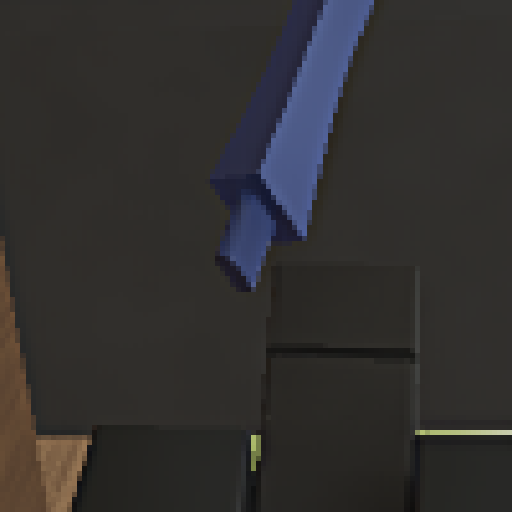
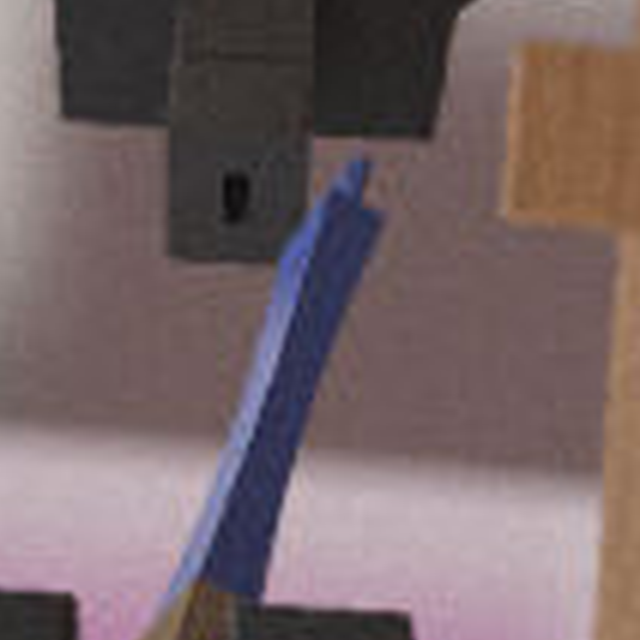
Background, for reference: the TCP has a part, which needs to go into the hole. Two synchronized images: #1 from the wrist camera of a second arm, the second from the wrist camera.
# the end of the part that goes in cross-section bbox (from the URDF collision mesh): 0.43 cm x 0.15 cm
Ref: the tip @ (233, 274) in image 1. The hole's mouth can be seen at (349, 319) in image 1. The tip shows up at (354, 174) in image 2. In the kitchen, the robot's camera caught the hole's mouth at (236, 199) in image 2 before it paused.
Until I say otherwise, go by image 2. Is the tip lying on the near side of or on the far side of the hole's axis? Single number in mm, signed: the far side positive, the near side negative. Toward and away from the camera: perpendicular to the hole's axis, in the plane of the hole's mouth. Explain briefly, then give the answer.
Image 2: tip at (354, 174), hole at (236, 199)
Image 1: tip at (233, 274), hole at (349, 319)
Let g be the gap along the axis, d the offset away from image 2's camera, and s the offset to the right in image 2
s ≈ 8.1 mm
In image 2 it looks -2.4 mm out along the axis: 0.68 g + 0.73 d - 0.03 s = -2.4
In image 1 it looks 2.6 mm out along the axis: 0.81 g - 0.58 d - 0.04 s = 2.6
Solving: g = 0.9 mm, d = -3.8 mm
Answer: -3.8
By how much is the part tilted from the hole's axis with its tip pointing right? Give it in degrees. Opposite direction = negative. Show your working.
Tip at (354, 174)
30 mm back along its center line: (245, 497)
If it were straight, that would be at (341, 509)
The difference has a component of 96.5 px left
At about 16.31 px/mm, that's 96.5 / 16.31 = 5.9 mm
Its back end leans asin(5.9 / 30) = 11° that way, so its tip points right
Answer: 11
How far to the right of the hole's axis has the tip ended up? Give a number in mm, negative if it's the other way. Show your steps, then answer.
Tip at (354, 174), hole at (236, 199)
Gap along the axis ≈ 0.9 mm
Pushed straight in, it lands at (354, 165)
Its miss has a component of 115.5 px right
Scale that way ≈ 14.19 px/mm
Offset = 115.5 / 14.19 = 8.1 mm
Answer: 8.1
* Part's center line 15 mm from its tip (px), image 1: (289, 120)
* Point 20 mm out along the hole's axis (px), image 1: (362, 112)
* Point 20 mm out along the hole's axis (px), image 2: (218, 409)
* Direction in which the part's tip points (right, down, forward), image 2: [0.26, -0.79, 0.55]
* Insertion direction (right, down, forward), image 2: [0.06, -0.82, 0.57]
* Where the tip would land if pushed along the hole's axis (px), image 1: (232, 284)
